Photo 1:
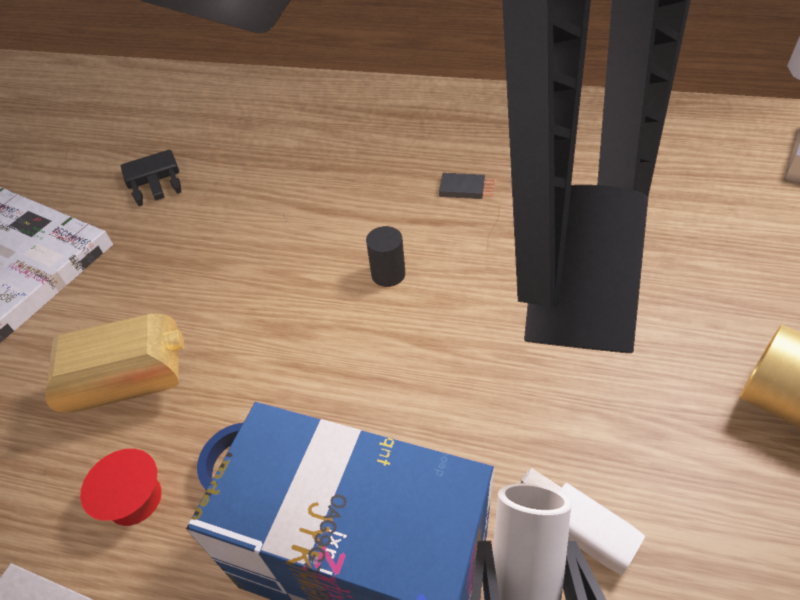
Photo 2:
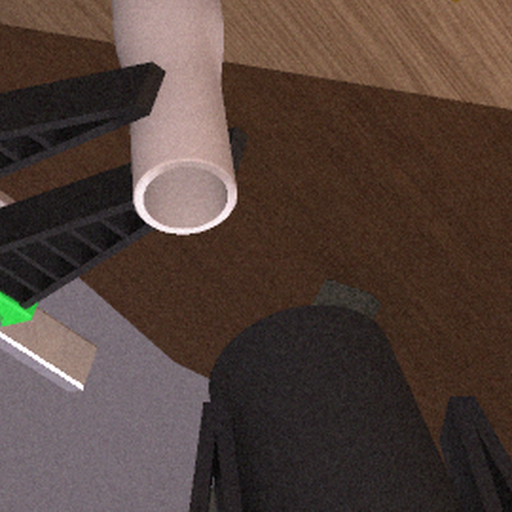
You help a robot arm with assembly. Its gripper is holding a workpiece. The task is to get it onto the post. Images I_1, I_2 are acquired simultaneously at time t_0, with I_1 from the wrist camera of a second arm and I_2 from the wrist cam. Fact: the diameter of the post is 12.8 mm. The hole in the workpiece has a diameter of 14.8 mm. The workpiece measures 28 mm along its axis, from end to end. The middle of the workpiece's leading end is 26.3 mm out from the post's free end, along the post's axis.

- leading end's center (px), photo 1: (577, 347)
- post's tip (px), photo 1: (534, 497)
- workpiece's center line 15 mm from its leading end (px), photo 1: (585, 267)
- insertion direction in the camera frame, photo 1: [-0.07, 0.99, 0.10]
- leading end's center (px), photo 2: (300, 372)
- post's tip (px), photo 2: (185, 198)
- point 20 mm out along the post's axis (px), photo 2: (198, 329)
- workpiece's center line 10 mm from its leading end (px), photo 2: (328, 452)
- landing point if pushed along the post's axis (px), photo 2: (267, 193)
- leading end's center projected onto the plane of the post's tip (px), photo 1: (563, 484)

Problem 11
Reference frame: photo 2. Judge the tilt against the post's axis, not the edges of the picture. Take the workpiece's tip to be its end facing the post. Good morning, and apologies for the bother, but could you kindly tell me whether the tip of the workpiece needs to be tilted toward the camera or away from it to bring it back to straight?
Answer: Toward

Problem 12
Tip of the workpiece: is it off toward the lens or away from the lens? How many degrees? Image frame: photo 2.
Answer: Away from the lens, 3°

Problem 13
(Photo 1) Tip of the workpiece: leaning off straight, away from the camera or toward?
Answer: Toward

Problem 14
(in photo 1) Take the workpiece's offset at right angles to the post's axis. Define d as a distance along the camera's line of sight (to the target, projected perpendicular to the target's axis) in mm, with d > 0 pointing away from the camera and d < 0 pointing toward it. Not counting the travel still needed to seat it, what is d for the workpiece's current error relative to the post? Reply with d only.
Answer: 8.9

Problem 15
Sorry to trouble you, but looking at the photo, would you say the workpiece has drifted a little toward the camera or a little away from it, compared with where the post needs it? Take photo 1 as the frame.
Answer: away
